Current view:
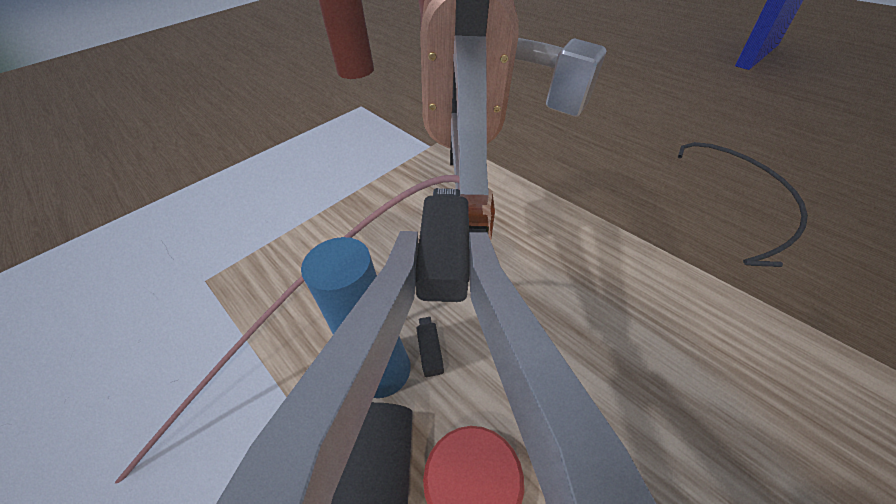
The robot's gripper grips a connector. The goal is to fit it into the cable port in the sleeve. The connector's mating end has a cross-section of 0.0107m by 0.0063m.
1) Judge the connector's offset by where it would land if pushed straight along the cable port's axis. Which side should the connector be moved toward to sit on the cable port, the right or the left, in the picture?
right
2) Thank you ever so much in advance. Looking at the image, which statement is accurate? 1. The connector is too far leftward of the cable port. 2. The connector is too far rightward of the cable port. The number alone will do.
1
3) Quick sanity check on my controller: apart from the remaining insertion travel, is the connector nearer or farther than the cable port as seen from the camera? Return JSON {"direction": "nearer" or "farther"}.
{"direction": "nearer"}
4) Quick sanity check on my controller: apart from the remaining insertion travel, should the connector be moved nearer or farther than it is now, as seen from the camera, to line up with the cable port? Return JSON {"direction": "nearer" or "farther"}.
{"direction": "farther"}
